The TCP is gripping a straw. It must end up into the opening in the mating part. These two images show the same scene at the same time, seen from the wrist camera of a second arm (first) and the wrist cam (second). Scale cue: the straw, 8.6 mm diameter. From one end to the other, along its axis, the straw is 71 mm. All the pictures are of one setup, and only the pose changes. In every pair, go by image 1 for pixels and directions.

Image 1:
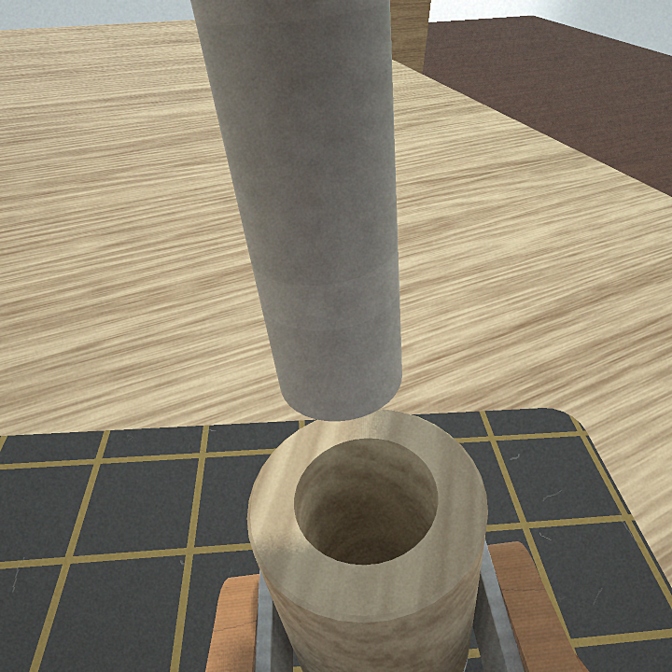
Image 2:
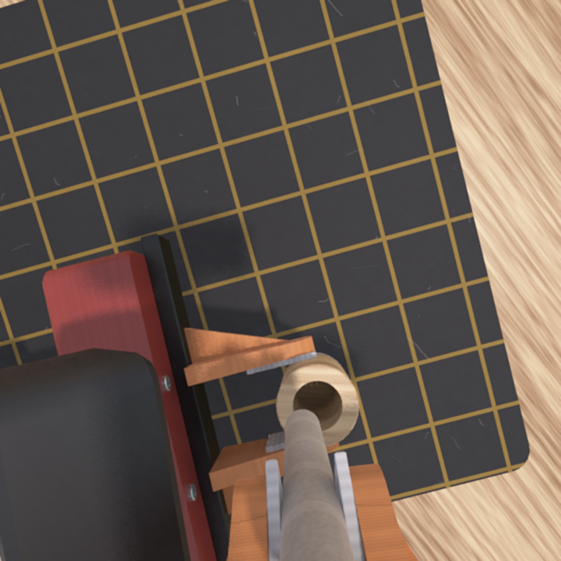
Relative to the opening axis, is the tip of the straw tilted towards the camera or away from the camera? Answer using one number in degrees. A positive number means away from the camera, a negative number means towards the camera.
-2

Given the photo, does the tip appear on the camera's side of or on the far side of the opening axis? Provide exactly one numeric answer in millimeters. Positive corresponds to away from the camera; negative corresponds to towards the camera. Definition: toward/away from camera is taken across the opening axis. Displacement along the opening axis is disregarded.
-4.3
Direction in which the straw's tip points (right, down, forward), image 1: [0.08, 0.78, 0.62]
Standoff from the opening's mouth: 21.4 mm

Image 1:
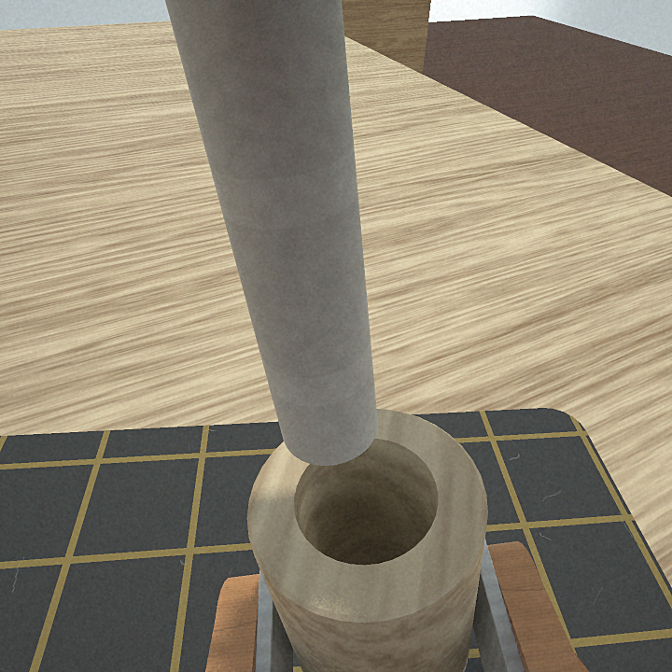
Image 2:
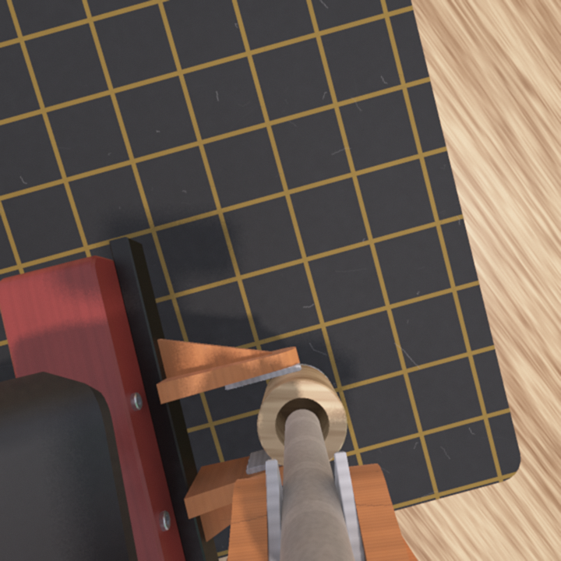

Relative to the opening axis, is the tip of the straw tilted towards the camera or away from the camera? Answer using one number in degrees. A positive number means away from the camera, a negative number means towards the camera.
0

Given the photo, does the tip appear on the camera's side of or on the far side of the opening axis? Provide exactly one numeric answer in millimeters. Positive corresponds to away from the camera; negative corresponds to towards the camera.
0.5
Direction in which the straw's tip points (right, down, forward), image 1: [0.09, 0.76, 0.65]
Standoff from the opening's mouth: 10.9 mm

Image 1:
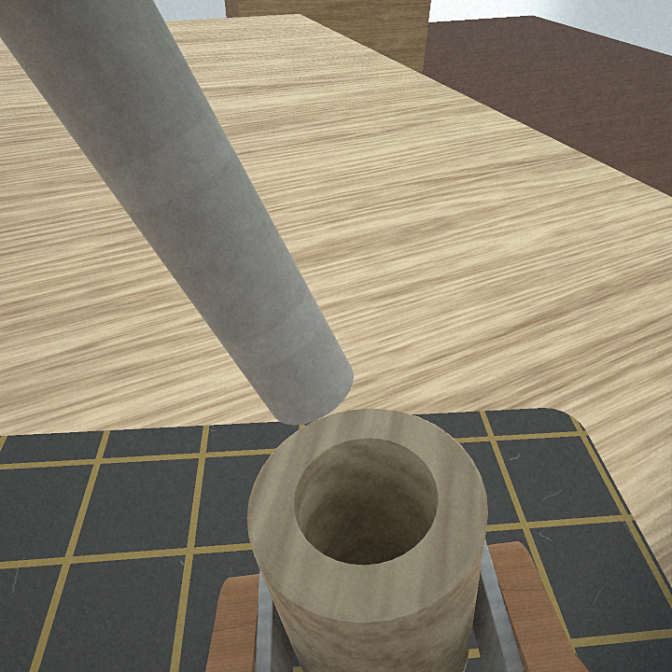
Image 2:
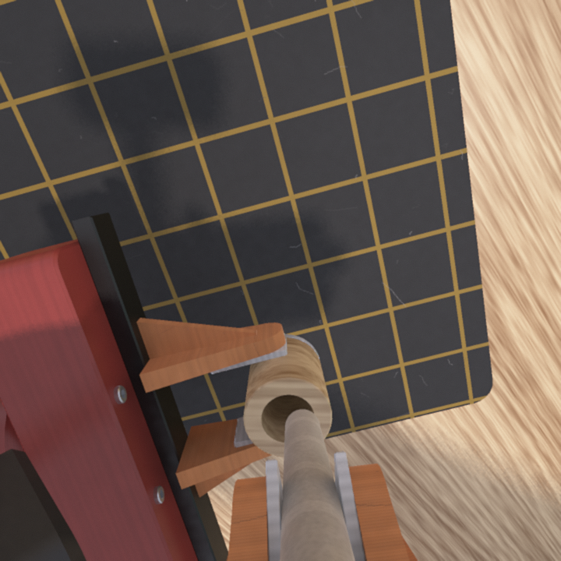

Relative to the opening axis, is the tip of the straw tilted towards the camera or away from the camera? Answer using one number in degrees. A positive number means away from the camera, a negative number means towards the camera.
-4

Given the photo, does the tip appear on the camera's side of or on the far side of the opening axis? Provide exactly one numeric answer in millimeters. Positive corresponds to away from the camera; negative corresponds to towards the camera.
4.6
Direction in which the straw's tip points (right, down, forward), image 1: [0.37, 0.72, 0.59]
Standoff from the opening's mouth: 11.9 mm
